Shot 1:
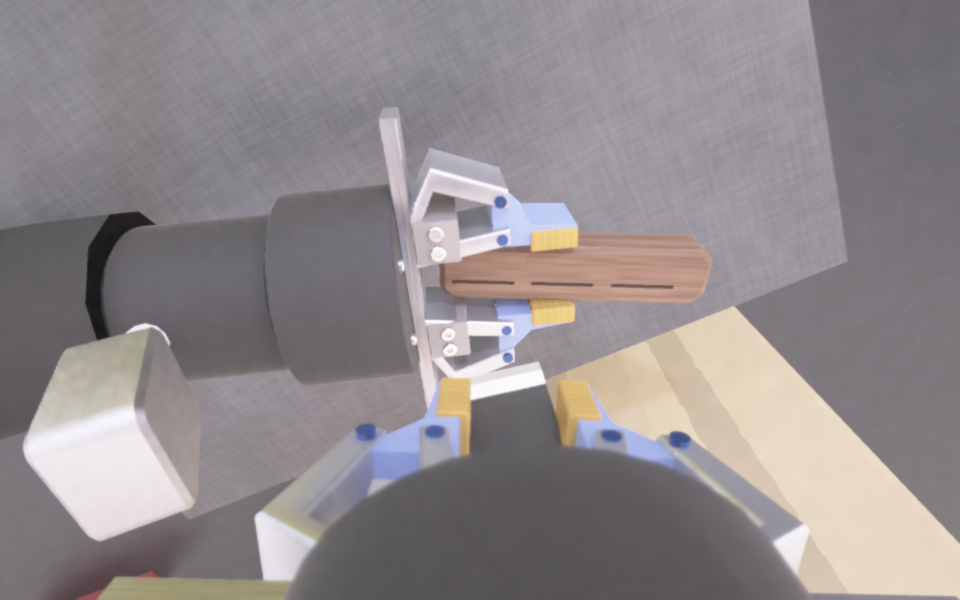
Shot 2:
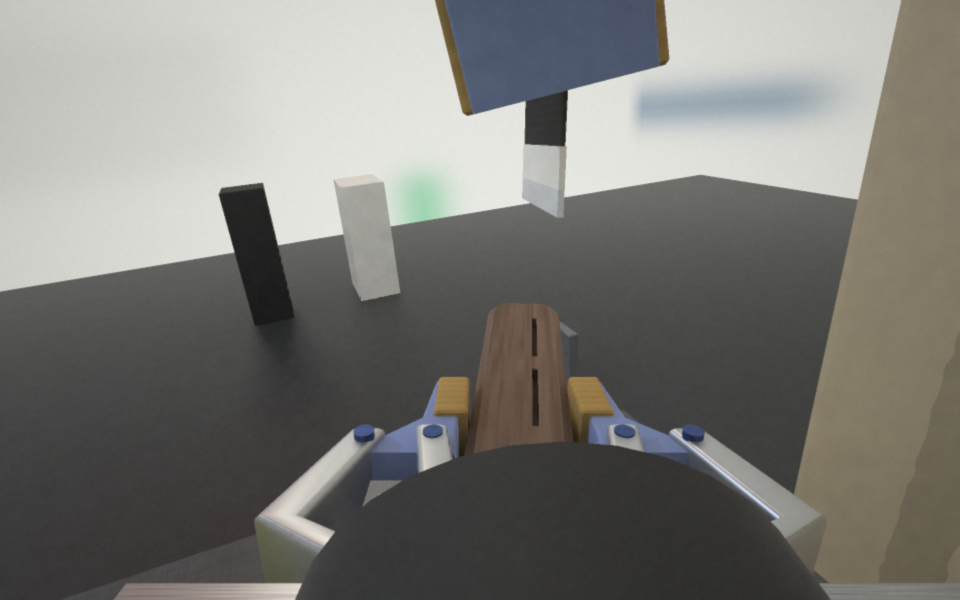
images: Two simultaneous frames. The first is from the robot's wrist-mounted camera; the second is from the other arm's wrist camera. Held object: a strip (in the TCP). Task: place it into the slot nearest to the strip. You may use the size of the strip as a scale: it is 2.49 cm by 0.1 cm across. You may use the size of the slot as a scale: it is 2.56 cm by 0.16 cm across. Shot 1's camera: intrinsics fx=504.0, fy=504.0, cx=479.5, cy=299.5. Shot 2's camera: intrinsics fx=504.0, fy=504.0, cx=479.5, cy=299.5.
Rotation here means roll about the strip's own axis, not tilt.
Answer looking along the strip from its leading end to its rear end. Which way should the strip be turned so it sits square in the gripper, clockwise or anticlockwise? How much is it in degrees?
12.5° anticlockwise

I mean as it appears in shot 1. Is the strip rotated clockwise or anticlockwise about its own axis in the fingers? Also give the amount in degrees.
12.5° anticlockwise

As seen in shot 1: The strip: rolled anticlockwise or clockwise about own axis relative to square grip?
anticlockwise

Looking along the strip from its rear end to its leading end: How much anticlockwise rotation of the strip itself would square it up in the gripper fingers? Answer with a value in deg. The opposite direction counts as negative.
-12.5
